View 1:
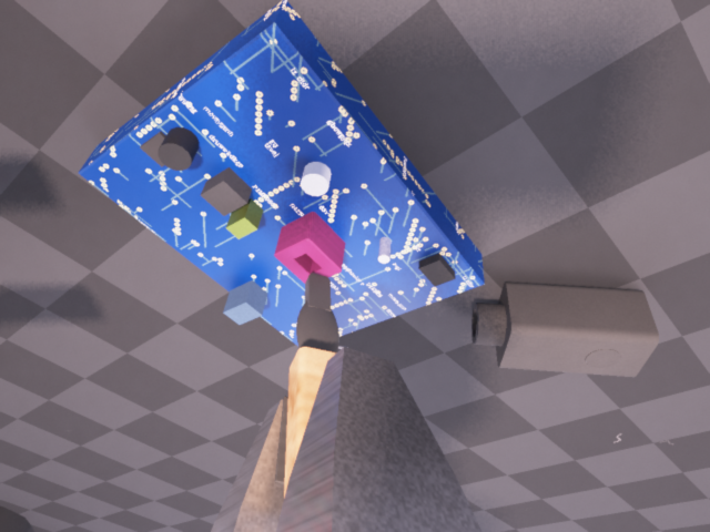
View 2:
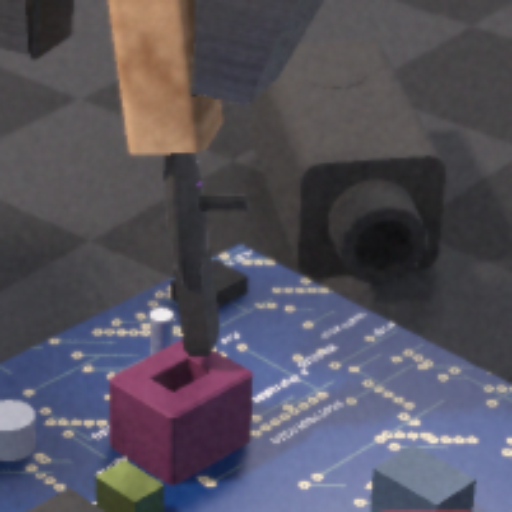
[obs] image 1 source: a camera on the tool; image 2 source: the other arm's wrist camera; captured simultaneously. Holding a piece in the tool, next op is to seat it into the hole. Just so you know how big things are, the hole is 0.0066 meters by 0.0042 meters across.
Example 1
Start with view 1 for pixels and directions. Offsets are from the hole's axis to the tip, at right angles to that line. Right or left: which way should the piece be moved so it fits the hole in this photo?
left
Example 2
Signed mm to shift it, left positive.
3.1 mm
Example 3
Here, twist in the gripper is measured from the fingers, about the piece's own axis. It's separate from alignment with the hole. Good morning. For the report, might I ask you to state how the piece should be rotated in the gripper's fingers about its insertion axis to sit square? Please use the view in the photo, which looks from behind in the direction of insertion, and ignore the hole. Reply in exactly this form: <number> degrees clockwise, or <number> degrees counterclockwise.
9 degrees clockwise
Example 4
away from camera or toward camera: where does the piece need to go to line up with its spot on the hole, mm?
toward camera, 2.6 mm
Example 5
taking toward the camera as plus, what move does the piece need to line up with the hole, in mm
+2.6 mm
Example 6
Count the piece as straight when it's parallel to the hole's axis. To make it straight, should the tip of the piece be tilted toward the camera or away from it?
The tip should be tilted 7° toward the camera.
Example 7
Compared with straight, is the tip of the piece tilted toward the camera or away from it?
The tip is tilted 7° away from the camera.
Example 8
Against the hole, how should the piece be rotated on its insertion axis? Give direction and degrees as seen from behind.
Clockwise 33°
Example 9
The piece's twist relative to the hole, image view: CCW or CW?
CCW
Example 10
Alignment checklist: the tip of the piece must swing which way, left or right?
right
